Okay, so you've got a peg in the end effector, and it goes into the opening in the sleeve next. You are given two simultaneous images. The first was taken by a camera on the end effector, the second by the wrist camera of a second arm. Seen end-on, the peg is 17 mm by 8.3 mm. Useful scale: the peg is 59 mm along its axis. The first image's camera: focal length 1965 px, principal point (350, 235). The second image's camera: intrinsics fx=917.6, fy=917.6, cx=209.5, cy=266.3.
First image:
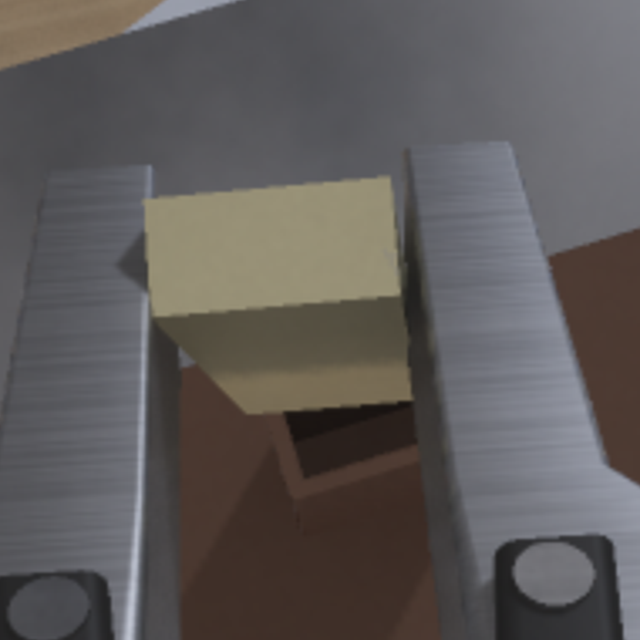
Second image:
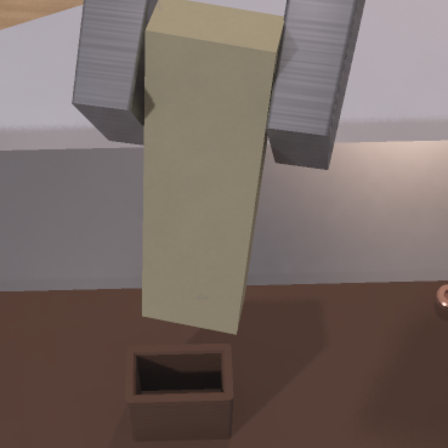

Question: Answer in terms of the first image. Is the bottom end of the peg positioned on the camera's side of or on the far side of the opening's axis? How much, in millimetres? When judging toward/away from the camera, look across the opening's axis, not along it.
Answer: 1 mm to the camera's side
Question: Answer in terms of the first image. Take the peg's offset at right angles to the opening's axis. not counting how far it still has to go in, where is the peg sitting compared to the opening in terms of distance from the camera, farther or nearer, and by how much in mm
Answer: nearer, 1 mm
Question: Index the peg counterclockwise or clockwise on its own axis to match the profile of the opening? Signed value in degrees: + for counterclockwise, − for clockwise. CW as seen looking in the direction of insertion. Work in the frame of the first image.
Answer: 13
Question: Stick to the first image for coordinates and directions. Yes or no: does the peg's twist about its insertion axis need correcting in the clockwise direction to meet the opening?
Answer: No
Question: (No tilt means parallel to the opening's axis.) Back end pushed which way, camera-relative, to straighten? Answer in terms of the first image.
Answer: Away from the camera.
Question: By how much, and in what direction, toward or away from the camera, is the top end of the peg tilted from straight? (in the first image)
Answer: 9° toward the camera
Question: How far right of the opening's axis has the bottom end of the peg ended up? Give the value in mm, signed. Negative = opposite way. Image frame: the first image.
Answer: -3
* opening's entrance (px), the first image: (368, 417)
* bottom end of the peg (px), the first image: (330, 365)
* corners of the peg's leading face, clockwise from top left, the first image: (241, 331), (413, 315), (421, 399), (246, 414)
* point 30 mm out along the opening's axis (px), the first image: (360, 334)
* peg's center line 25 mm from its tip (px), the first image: (310, 325)
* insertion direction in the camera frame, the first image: [0.04, 0.35, 0.94]
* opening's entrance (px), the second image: (178, 372)
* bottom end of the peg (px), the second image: (193, 307)
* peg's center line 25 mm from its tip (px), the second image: (201, 208)
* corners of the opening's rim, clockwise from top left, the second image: (135, 354), (221, 352), (223, 391), (135, 393)
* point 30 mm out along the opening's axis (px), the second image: (173, 295)
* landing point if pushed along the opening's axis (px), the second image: (195, 369)
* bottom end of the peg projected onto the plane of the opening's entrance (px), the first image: (340, 430)
